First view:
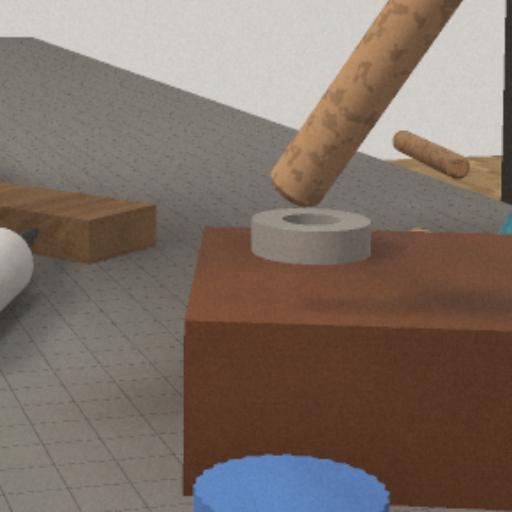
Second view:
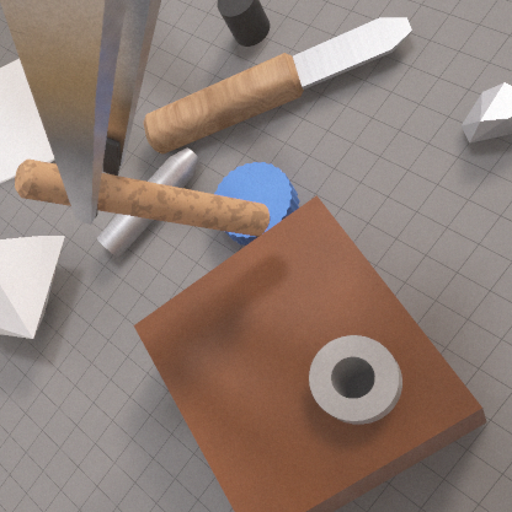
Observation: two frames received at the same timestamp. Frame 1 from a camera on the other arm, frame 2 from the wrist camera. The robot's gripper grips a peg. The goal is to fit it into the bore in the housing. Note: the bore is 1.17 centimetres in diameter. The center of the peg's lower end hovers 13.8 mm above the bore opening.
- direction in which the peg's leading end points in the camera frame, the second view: [0.88, 0.09, 0.46]
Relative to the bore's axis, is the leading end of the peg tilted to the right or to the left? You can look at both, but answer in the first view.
left
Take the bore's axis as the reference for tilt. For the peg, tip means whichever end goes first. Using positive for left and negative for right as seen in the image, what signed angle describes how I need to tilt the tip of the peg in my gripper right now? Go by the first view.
-32°
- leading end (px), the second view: [262, 220]
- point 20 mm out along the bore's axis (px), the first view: [312, 121]
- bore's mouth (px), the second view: [352, 377]
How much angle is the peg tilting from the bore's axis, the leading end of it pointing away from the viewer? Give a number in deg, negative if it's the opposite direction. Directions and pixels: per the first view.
13
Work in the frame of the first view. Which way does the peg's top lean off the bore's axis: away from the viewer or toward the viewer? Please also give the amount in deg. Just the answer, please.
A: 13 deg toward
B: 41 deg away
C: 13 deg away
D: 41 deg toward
A
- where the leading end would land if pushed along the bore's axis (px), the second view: [275, 236]
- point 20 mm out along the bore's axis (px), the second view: [337, 363]
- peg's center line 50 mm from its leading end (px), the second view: [111, 193]
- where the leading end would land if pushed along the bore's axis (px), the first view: [289, 274]
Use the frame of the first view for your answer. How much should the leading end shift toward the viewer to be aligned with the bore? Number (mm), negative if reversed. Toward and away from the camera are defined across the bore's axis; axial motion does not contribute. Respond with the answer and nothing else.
-49.0
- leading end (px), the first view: [290, 194]
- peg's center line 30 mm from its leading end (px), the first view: [390, 50]
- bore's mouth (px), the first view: [311, 219]
